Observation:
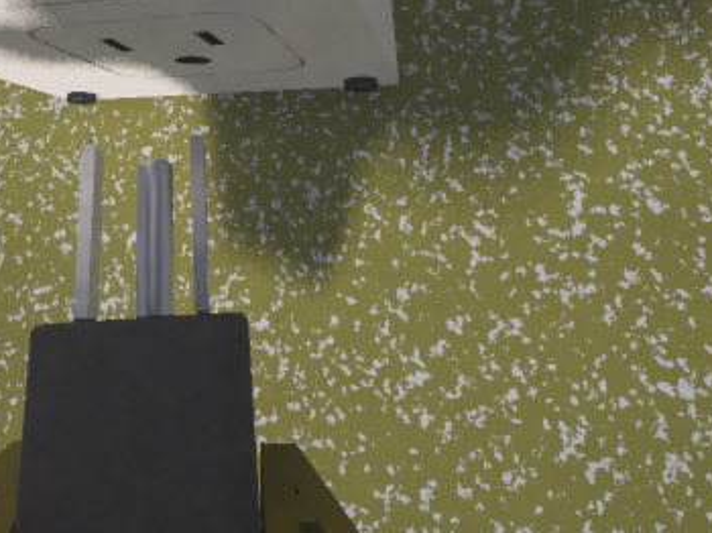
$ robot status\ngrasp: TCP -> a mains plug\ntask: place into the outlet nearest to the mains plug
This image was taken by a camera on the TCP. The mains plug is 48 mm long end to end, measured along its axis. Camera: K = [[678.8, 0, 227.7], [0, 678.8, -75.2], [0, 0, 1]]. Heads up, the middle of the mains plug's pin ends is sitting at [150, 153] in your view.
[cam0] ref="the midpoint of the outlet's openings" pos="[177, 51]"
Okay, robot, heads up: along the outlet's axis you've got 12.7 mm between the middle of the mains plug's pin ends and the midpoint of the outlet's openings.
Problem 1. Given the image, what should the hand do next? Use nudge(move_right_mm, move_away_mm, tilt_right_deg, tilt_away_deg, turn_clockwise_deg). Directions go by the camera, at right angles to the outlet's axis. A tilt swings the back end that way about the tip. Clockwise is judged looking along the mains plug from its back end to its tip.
nudge(2.9, -2.8, -3, 8, -17)
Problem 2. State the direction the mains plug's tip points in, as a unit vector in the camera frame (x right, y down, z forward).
[-0.05, -0.86, 0.51]
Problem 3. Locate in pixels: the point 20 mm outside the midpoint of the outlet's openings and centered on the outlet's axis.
[171, 214]
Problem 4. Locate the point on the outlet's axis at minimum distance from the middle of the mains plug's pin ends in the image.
[173, 151]
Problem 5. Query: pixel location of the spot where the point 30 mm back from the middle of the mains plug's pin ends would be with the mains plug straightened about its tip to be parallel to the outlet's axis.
[136, 436]
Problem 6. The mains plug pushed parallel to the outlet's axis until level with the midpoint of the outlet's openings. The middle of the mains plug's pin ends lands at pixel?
[155, 55]
